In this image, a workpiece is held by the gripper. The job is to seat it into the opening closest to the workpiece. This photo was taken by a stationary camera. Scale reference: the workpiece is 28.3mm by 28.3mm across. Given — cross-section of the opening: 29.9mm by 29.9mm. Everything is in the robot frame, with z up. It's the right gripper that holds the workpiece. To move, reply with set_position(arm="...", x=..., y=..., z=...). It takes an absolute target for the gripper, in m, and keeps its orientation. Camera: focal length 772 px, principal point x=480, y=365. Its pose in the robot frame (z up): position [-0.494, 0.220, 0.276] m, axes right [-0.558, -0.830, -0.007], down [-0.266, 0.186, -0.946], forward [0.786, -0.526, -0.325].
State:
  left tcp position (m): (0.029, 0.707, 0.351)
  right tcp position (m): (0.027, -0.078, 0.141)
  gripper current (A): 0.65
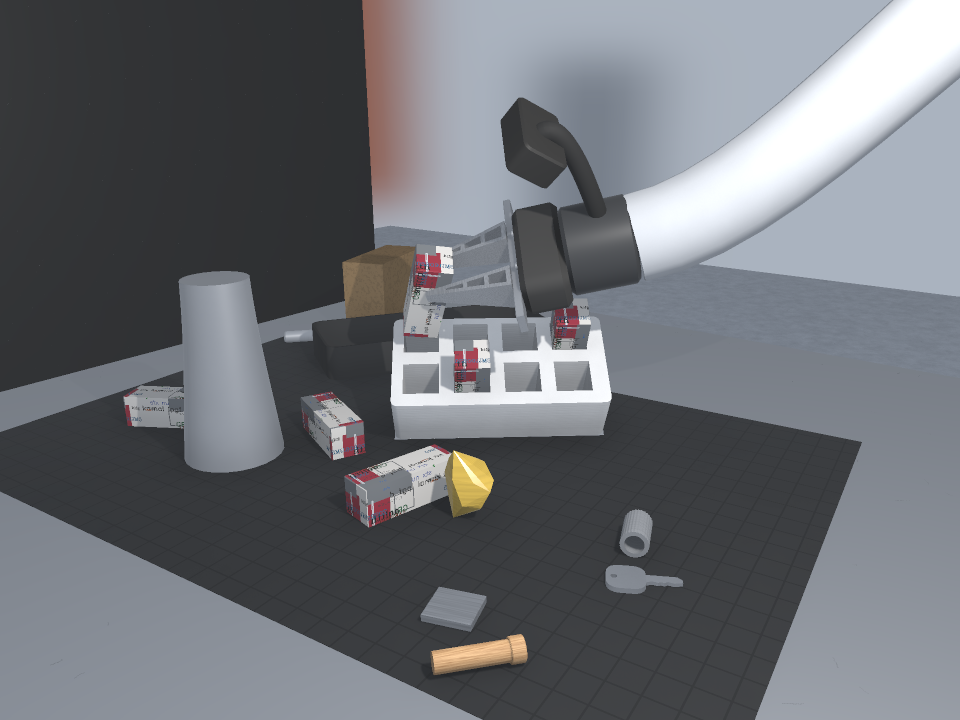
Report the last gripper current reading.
0.65 A
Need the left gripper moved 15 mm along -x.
set_position(arm="left", x=0.014, y=0.707, z=0.351)
